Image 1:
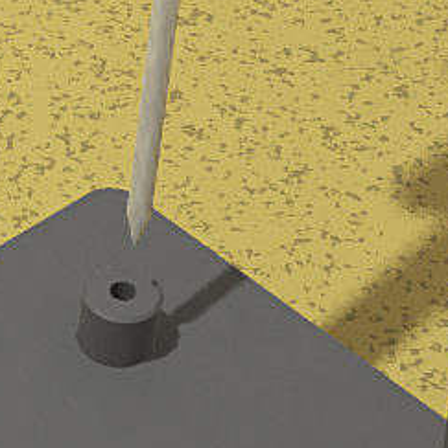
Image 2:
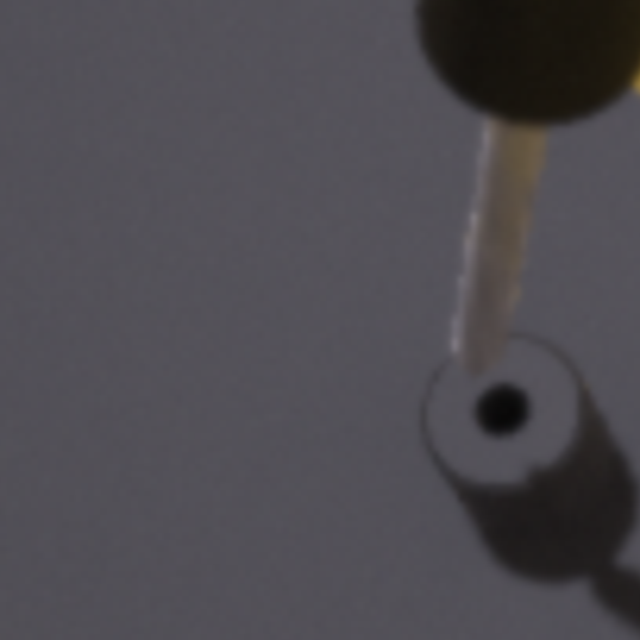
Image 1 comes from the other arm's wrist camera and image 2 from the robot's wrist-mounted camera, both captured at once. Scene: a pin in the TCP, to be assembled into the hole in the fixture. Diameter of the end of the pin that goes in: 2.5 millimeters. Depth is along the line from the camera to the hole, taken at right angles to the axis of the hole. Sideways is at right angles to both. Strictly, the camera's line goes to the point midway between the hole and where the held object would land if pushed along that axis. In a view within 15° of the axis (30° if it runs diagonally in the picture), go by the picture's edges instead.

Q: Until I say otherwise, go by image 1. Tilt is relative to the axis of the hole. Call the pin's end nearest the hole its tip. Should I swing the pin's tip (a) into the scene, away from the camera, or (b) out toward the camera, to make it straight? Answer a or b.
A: a
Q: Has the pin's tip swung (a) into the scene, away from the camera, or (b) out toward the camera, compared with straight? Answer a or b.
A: b
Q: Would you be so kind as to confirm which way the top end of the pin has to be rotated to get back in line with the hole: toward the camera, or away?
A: Toward
